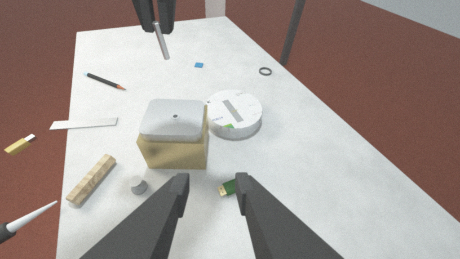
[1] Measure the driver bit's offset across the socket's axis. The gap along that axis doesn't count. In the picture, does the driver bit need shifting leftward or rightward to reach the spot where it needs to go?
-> It needs shifting leftward.
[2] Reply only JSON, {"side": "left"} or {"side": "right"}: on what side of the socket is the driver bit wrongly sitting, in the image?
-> {"side": "right"}
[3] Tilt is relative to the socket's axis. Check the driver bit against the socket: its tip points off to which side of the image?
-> Right
